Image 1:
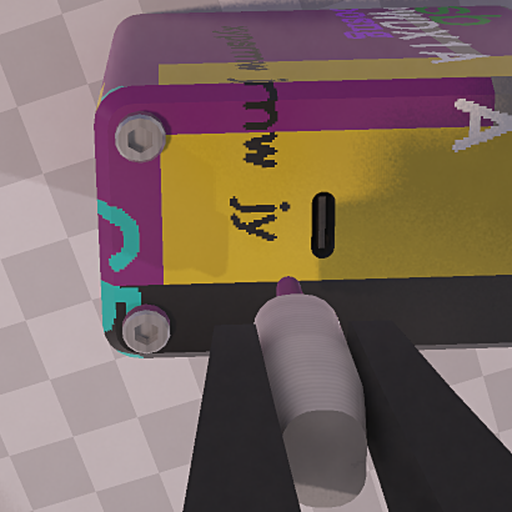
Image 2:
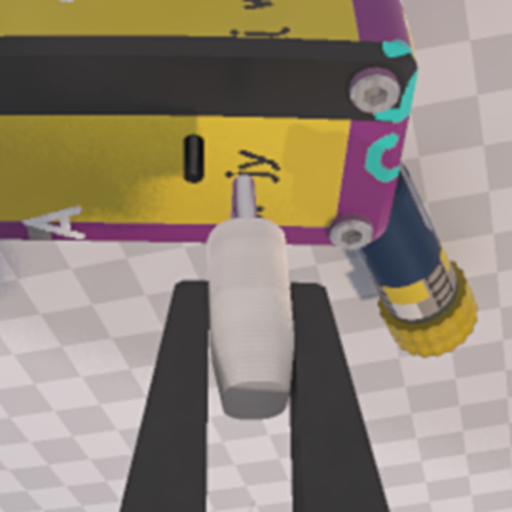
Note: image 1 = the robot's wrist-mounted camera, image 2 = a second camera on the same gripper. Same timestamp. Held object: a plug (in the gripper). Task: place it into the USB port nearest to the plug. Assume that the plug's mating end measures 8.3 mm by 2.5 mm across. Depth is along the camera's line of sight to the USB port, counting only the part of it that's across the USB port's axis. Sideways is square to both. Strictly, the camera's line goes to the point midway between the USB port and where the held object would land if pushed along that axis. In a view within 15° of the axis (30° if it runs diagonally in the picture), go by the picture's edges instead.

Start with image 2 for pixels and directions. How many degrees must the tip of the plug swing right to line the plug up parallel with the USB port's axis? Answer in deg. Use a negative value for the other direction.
2

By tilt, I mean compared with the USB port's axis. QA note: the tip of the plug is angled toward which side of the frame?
Left

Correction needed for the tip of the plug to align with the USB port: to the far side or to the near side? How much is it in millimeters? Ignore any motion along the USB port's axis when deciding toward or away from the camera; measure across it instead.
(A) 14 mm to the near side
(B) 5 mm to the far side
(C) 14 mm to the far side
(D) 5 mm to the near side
B

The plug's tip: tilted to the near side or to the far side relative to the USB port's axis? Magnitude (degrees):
near side, 5°
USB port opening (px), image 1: x=323, y=225
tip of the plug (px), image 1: x=288, y=311
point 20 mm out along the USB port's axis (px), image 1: x=361, y=310
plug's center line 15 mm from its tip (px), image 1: x=305, y=382
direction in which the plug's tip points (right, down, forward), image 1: [0.02, -0.15, 0.99]
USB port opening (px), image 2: x=193, y=159
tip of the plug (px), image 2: x=242, y=197
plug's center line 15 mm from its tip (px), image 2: x=249, y=304
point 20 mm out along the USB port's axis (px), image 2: x=190, y=278
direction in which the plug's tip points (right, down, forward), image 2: [-0.02, -0.82, 0.57]
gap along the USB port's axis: 12 mm
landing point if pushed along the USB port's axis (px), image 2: x=240, y=132
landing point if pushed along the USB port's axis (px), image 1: x=274, y=263
